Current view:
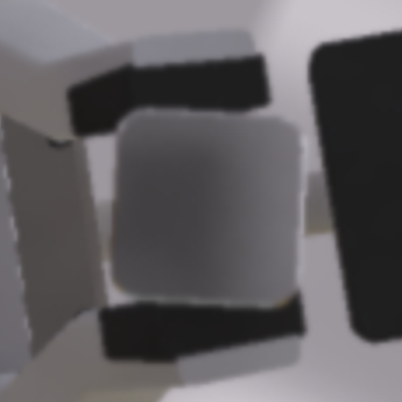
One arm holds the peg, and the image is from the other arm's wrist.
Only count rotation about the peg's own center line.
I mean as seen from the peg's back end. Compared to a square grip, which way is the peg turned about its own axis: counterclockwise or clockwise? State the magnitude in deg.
counterclockwise, 11°
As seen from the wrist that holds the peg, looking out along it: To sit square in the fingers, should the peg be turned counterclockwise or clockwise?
clockwise
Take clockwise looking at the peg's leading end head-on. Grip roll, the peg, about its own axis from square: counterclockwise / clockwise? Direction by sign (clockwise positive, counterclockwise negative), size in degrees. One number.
11
